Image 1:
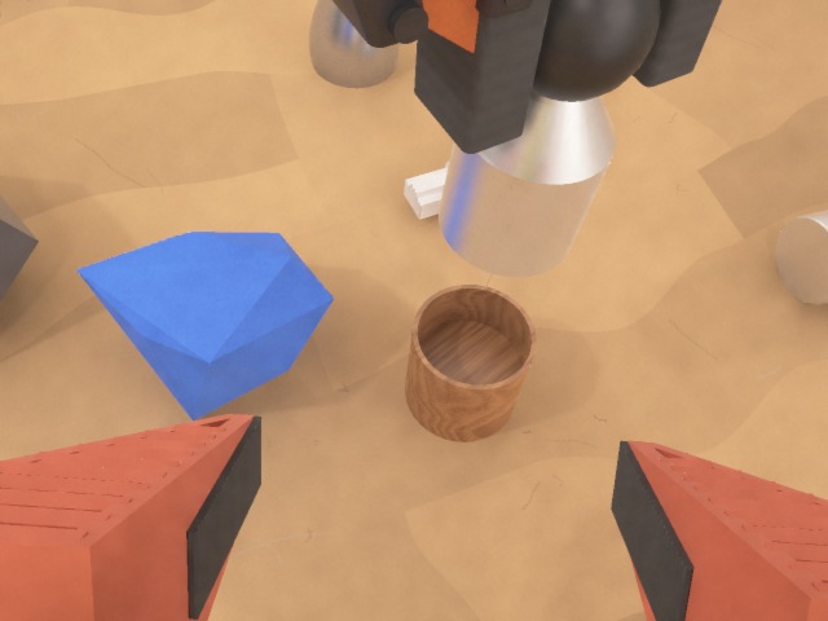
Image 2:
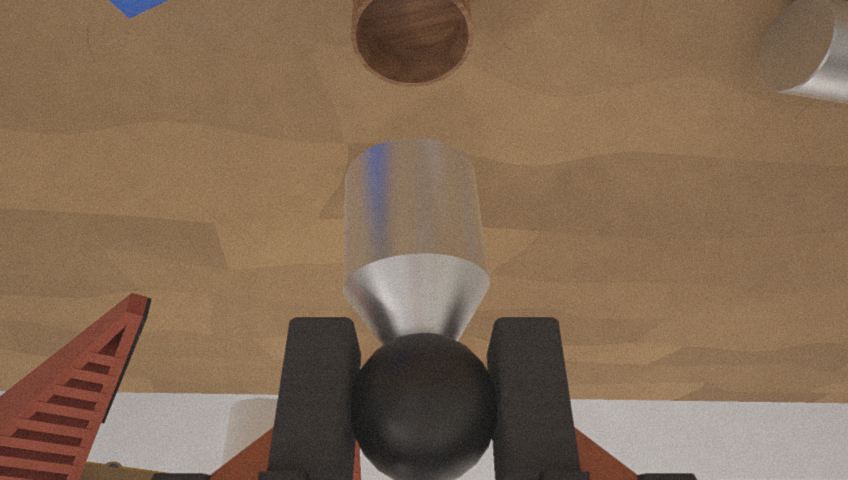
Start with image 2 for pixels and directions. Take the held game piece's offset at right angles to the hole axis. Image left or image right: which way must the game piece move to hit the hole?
Image right
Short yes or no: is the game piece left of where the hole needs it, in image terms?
Yes
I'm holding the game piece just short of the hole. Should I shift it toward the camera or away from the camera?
I should shift it toward the camera.
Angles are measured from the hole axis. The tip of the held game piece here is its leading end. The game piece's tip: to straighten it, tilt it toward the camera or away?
Away, by 2°.
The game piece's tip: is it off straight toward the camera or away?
Toward, by 2°.
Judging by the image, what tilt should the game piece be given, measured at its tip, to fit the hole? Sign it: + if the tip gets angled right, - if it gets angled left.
2°
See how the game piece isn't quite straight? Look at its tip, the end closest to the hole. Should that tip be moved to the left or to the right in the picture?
Right
